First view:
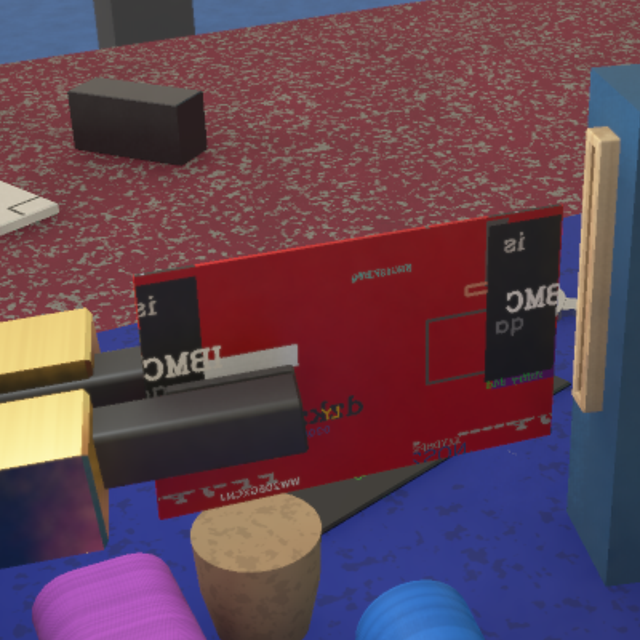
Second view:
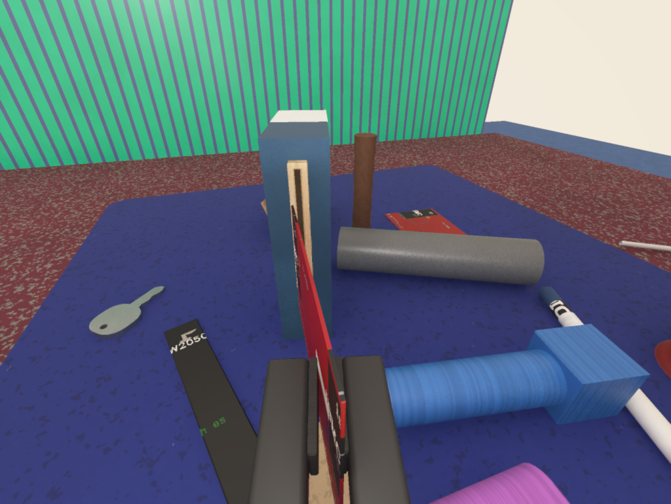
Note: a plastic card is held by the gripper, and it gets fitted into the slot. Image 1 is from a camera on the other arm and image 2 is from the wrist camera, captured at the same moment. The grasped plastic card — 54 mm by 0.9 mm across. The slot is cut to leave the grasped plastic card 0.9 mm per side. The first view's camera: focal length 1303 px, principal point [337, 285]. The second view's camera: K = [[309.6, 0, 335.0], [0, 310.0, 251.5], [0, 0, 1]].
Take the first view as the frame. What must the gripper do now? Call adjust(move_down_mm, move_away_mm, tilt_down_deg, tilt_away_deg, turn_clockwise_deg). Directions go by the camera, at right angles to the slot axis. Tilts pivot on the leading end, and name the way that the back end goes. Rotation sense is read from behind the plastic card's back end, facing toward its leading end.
adjust(-9.1, -8.0, -4, 9, 0)
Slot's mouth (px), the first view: [584, 276]
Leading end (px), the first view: [556, 324]
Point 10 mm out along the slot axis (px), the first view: [536, 281]
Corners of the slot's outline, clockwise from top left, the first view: [589, 144], [594, 149], [579, 397], [575, 391]
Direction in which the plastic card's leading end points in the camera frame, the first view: [0.95, -0.17, 0.27]
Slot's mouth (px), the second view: [301, 233]
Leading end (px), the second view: [296, 261]
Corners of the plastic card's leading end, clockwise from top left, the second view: [291, 208], [293, 208], [301, 306], [299, 306]
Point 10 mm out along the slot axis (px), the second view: [300, 245]
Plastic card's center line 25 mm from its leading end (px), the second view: [304, 297]
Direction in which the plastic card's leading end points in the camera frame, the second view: [-0.22, -0.51, 0.83]
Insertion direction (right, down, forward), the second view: [-0.05, -0.53, 0.85]
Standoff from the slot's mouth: 4.5 mm
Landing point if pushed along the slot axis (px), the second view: [297, 256]
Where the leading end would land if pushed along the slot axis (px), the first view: [577, 321]
